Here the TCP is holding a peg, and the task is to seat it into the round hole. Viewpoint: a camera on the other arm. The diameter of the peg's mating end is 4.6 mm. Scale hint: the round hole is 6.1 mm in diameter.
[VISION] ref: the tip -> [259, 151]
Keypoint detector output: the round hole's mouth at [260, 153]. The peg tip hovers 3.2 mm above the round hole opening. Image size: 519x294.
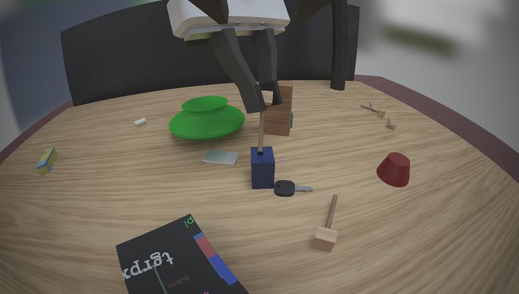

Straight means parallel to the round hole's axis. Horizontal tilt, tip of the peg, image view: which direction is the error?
Left
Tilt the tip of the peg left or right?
Right
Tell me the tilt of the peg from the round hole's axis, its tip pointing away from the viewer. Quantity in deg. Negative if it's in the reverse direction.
-29
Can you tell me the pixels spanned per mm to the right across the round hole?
1.0
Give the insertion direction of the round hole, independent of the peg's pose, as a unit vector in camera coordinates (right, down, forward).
[0.00, 0.87, 0.49]
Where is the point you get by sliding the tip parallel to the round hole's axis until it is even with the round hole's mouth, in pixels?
[259, 153]
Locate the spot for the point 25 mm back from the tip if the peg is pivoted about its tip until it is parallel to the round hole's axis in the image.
[259, 128]
